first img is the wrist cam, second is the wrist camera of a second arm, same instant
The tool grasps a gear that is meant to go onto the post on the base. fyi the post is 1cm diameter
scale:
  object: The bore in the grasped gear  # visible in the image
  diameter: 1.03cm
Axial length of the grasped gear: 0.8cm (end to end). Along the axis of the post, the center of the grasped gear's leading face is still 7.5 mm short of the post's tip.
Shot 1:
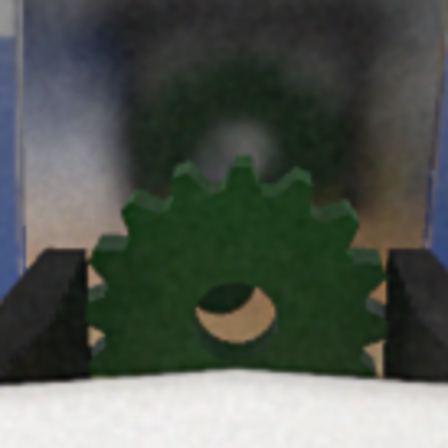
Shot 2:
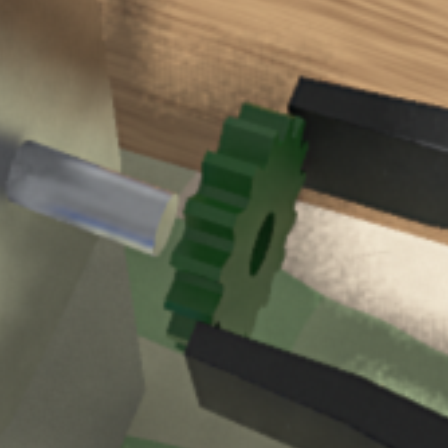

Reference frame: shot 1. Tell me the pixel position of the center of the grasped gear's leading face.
(236, 303)

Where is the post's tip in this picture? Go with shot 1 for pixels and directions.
(219, 280)

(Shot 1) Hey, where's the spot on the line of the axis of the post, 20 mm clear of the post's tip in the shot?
(214, 344)

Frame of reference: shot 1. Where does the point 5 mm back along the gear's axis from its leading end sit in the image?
(235, 315)

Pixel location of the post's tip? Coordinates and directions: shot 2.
(165, 225)

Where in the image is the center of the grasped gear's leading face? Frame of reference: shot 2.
(216, 229)

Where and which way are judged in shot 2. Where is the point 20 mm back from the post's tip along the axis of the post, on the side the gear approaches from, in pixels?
(285, 270)

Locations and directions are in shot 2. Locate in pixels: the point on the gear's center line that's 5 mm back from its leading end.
(246, 238)

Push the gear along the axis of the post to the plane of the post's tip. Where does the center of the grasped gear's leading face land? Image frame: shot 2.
(171, 212)

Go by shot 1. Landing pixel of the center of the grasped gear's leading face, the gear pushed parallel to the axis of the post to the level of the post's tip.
(236, 281)

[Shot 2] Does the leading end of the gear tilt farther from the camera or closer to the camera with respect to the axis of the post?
farther

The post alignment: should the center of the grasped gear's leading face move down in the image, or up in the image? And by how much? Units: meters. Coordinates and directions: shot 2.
down, 0.002 m

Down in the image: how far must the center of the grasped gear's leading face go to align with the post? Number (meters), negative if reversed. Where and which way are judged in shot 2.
0.002

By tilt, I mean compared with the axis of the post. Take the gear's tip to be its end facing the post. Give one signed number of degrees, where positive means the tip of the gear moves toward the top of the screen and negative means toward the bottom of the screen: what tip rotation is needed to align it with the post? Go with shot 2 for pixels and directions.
1.9

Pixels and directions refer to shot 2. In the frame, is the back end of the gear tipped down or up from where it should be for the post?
up
